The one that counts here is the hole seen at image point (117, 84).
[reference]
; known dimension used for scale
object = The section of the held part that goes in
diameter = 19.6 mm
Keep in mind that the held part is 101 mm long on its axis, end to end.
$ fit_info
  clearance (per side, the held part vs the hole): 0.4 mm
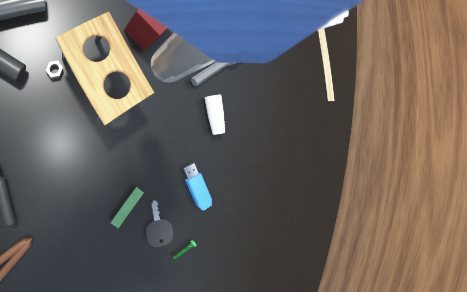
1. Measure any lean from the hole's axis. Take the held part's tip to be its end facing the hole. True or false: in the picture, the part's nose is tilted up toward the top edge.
True
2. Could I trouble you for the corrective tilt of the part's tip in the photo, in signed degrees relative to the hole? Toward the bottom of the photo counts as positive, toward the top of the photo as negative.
+3°
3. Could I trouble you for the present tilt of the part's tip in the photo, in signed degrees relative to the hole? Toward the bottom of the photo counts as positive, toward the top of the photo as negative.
-3°
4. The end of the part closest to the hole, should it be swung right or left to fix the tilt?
It should be swung left.
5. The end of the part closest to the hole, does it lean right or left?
It leans right.
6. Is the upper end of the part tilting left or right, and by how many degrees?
Left, 5 degrees
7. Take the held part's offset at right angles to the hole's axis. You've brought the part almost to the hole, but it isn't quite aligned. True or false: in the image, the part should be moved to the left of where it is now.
True
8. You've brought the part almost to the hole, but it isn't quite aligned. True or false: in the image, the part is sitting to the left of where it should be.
False
